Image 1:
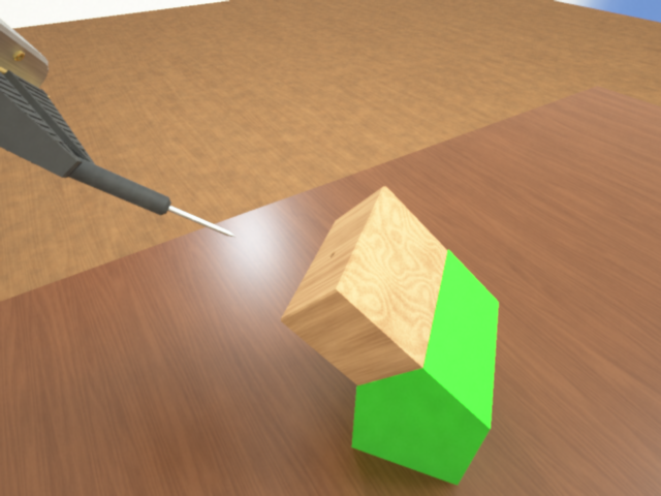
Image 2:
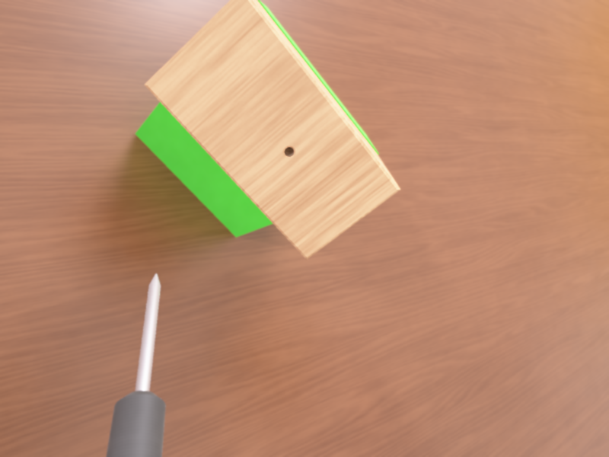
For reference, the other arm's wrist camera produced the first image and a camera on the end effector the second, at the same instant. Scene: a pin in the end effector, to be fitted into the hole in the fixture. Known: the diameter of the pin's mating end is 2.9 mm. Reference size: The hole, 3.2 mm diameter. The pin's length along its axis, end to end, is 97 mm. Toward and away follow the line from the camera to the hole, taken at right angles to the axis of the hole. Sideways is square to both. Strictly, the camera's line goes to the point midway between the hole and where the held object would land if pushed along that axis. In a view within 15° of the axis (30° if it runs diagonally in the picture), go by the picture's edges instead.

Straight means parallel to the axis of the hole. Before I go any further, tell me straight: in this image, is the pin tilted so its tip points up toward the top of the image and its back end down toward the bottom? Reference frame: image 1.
Yes

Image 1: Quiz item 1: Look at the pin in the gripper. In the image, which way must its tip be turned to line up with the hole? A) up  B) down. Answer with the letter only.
B

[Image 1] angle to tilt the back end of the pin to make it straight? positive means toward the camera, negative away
-10.2°

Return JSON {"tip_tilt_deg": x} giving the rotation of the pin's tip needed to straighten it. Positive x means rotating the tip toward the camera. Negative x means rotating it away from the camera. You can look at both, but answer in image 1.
{"tip_tilt_deg": 10.2}

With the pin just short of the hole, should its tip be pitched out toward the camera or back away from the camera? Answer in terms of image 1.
Out toward the camera

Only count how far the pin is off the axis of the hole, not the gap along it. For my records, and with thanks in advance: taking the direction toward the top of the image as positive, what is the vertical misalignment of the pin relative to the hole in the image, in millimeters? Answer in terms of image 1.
-26 mm

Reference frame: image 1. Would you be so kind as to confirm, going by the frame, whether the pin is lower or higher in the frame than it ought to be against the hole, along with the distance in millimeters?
Lower, 26 mm

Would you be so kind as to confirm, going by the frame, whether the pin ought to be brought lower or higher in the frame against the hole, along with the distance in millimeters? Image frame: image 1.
Higher, 26 mm

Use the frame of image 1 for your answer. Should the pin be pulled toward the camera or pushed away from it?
pulled
